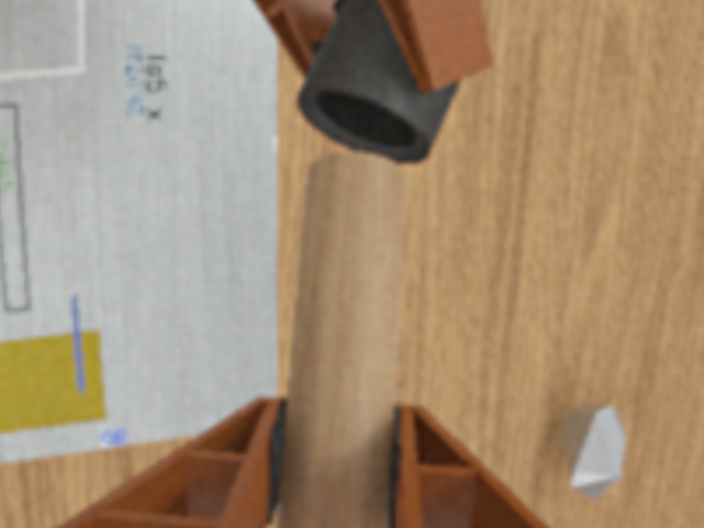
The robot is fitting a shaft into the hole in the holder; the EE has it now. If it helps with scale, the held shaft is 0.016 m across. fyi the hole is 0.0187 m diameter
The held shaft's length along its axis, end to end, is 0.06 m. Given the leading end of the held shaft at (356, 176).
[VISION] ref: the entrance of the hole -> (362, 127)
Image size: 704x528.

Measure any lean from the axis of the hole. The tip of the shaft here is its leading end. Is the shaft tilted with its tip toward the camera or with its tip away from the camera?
It's tilted 9.7° with its tip away from the camera.
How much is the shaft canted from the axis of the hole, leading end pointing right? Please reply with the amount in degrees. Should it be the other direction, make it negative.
-17.5
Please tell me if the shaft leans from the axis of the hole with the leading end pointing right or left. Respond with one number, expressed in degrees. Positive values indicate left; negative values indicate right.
17.5
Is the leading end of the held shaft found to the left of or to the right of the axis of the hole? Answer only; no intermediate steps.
Right
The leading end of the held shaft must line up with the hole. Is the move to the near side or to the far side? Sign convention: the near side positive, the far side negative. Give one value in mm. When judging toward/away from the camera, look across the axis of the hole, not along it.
-6.5
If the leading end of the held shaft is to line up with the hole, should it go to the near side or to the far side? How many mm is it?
Far side, 6.5 mm
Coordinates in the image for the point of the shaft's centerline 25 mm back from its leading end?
(346, 323)
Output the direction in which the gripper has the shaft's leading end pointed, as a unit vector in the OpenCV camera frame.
[0.06, -0.95, 0.30]
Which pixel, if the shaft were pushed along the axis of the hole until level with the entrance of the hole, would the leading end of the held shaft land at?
(381, 119)
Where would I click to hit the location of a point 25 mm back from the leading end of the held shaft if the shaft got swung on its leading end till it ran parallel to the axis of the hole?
(294, 316)
